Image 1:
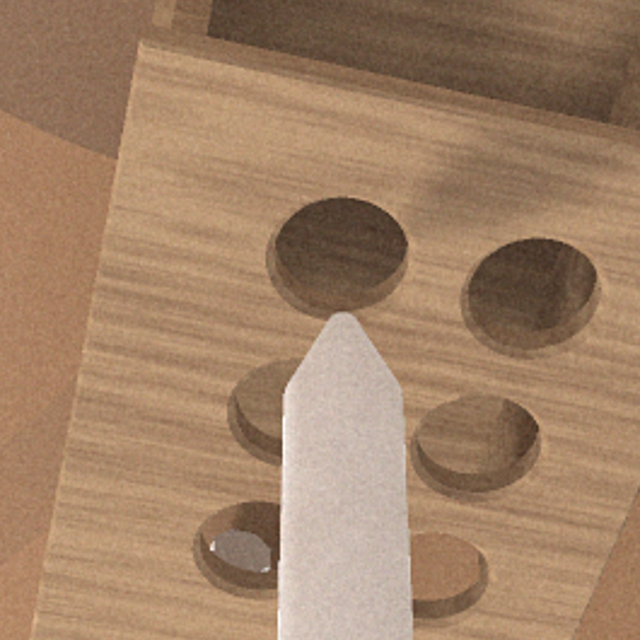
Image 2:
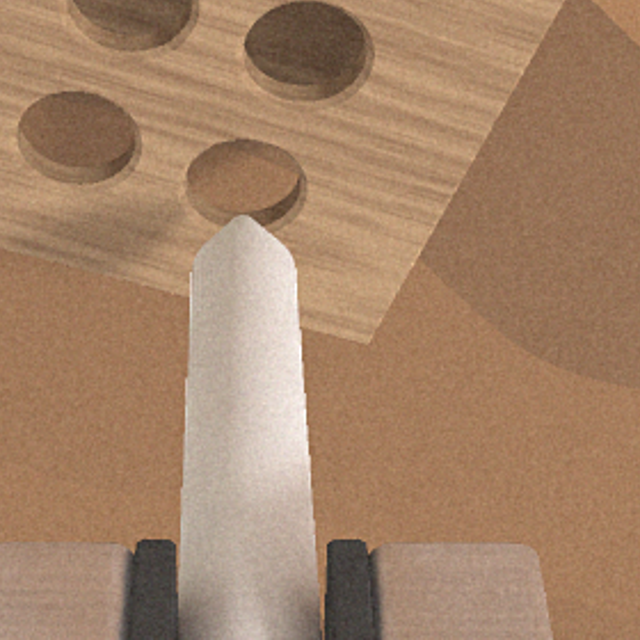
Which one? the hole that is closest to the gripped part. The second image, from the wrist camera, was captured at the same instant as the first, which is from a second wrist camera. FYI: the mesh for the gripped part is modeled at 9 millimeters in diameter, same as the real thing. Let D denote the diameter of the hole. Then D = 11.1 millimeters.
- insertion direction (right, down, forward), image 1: [0.00, -0.56, 0.83]
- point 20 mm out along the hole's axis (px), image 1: [340, 410]
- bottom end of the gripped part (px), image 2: [242, 225]
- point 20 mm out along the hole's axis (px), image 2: [241, 344]
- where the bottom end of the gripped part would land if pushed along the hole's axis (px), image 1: [342, 275]
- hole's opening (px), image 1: [341, 259]
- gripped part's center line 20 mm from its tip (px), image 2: [244, 356]
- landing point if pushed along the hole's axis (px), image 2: [243, 177]
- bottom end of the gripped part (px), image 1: [342, 322]
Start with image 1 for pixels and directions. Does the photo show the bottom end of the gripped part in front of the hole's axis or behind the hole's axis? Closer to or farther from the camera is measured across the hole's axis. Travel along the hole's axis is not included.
behind
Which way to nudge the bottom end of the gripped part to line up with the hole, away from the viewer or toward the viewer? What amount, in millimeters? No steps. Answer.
1 mm toward
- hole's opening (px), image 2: [242, 189]
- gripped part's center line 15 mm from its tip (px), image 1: [344, 471]
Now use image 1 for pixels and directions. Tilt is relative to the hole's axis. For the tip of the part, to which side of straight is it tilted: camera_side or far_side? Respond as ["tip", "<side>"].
["tip", "camera_side"]
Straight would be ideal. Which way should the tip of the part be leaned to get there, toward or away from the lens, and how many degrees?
Away from the lens, 11.1°
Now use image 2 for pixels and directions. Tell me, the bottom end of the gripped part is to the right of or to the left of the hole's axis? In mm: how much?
0 mm
